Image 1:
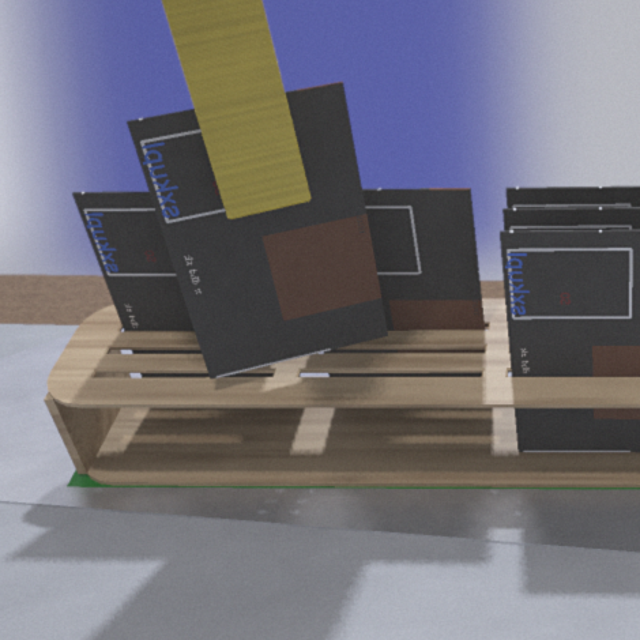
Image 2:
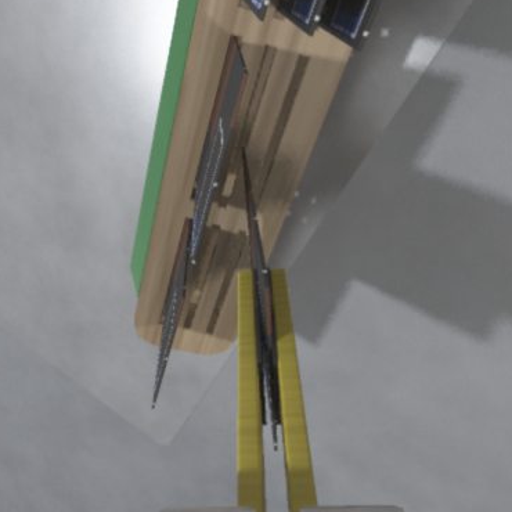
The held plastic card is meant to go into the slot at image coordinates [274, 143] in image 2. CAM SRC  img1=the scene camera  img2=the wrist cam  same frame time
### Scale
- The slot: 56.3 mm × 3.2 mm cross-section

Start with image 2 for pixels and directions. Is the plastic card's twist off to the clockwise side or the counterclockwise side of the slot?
counterclockwise
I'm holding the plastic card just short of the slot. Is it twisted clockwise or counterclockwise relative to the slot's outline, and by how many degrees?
Counterclockwise, 22 degrees.
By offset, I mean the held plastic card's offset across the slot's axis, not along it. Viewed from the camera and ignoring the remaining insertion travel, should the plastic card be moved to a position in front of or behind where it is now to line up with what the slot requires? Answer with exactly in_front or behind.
in_front
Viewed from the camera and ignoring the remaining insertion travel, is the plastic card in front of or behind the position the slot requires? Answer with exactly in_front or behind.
behind
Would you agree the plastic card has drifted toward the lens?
No
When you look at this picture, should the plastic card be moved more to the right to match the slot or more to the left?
right
